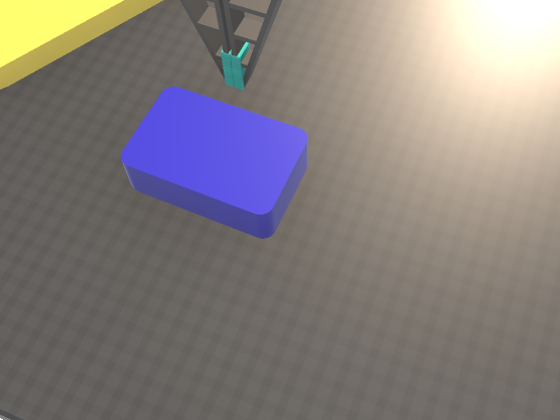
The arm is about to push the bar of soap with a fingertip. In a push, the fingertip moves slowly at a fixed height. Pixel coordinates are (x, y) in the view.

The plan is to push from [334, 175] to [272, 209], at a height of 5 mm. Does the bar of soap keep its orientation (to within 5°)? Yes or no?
No
